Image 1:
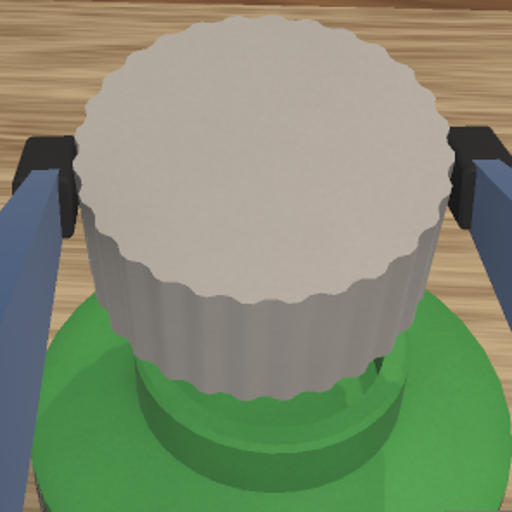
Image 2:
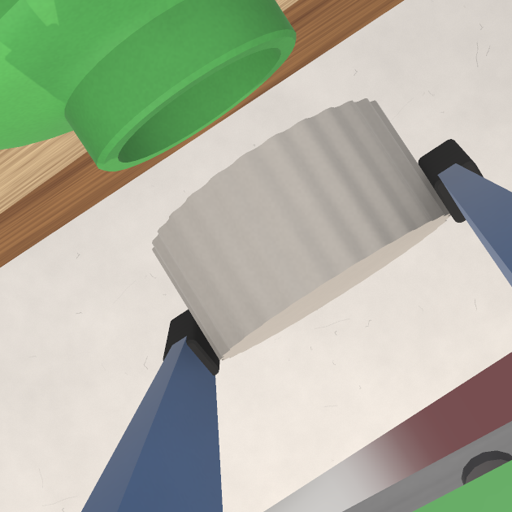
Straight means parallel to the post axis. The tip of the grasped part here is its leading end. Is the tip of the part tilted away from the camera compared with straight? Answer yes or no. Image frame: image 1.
yes
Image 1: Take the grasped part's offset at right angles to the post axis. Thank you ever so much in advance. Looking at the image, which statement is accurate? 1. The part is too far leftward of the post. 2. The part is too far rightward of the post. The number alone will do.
1
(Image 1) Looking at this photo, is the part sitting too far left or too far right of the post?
It's sitting too far left.
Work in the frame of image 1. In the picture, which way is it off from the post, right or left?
left
